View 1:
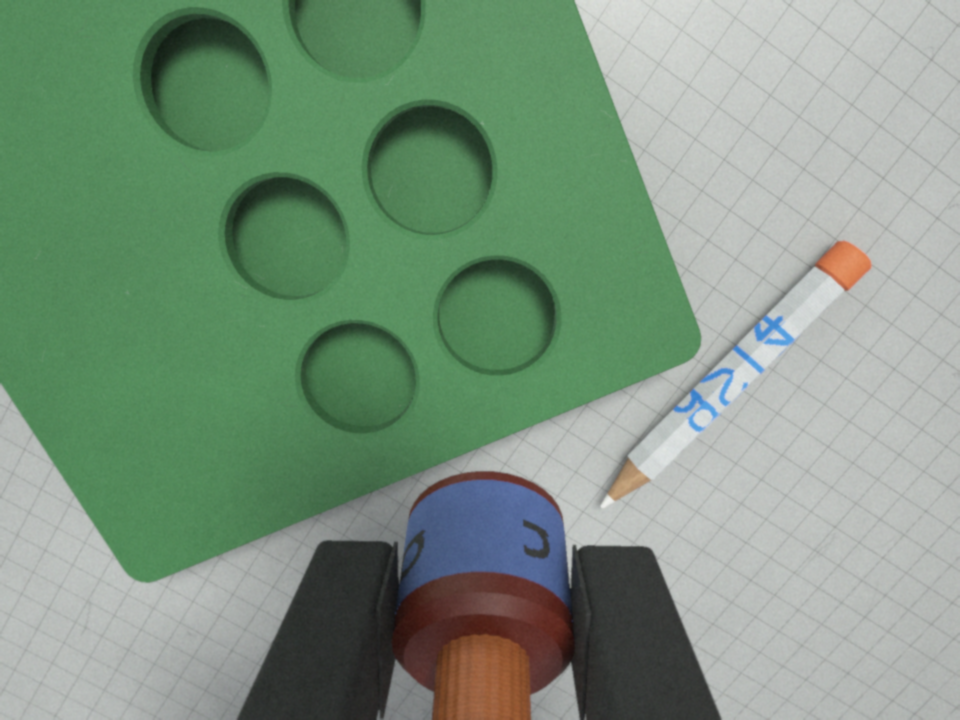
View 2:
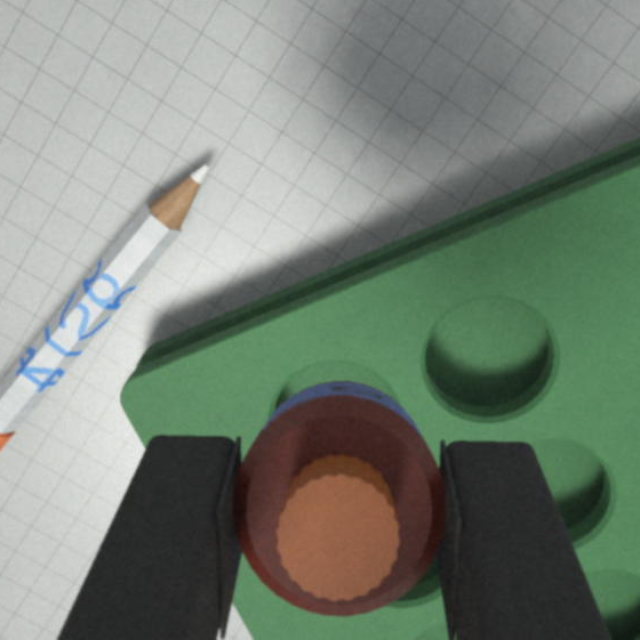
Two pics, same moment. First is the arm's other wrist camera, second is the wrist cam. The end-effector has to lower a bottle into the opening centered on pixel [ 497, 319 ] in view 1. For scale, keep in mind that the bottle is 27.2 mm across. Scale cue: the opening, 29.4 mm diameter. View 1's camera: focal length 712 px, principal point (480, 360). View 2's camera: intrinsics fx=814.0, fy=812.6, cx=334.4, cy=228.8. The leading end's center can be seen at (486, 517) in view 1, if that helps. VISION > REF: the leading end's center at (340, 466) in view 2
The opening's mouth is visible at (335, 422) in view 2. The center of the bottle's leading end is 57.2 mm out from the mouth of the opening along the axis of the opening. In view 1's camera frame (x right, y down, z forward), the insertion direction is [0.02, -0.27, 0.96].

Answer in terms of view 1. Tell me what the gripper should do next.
Tilt the bottle's rear end 20° closer to the camera, pivoting on its leading end. Move the bottle 1.8 mm right and 23.0 mm closer to the camera. Then slide it straight in.
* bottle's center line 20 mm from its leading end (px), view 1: (483, 617)
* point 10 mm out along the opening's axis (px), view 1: (497, 329)
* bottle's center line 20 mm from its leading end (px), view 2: (339, 496)
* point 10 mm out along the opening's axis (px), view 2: (334, 444)
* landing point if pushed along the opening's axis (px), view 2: (344, 330)
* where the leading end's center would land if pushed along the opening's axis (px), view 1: (488, 408)
